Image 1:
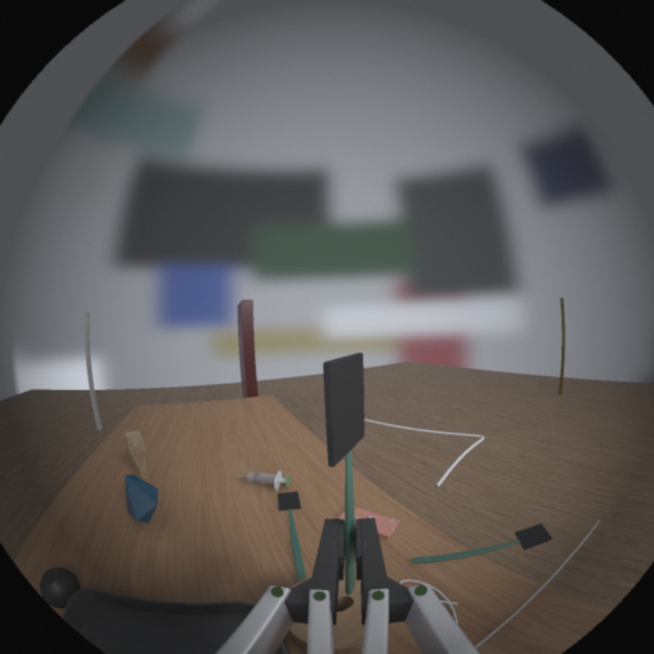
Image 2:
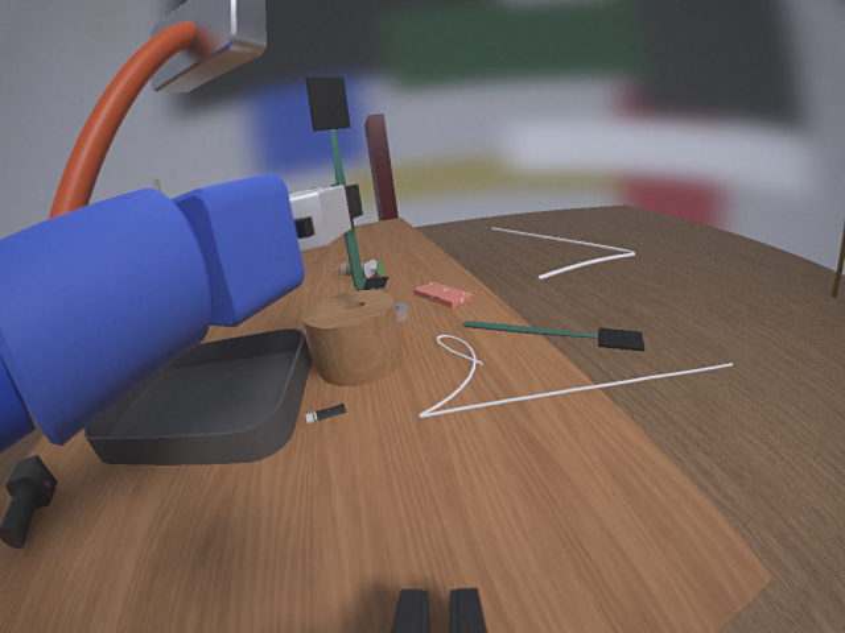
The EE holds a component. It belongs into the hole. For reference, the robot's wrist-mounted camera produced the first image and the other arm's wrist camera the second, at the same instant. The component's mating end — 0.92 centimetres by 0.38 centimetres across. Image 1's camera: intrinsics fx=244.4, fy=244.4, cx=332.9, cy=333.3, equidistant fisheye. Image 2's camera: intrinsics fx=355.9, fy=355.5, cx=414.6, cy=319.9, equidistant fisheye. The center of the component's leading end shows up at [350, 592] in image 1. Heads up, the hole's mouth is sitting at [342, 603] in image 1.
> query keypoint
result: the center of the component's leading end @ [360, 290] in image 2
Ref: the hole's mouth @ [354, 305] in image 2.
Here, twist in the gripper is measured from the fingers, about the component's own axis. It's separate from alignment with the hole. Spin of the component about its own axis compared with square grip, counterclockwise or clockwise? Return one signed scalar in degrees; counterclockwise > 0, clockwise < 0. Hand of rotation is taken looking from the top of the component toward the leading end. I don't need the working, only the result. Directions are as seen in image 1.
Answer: -25
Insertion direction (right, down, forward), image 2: [0.13, 0.90, 0.41]
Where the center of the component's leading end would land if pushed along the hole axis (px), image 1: [350, 598]
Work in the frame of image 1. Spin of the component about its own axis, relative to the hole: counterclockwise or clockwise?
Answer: Counterclockwise
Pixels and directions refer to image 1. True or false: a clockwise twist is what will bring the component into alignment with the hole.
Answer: True
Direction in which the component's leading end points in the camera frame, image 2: [0.13, 0.90, 0.41]
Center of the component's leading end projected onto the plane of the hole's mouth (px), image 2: [362, 303]
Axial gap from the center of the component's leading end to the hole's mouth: 11 mm
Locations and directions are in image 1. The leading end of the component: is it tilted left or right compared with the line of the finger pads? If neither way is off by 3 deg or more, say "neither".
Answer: neither
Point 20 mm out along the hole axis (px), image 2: [349, 281]
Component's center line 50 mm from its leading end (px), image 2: [348, 226]
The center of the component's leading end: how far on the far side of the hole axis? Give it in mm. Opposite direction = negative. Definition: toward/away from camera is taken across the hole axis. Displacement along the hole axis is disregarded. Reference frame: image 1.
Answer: +4
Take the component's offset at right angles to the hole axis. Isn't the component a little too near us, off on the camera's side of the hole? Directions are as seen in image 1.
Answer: No
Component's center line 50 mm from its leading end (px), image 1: [350, 554]
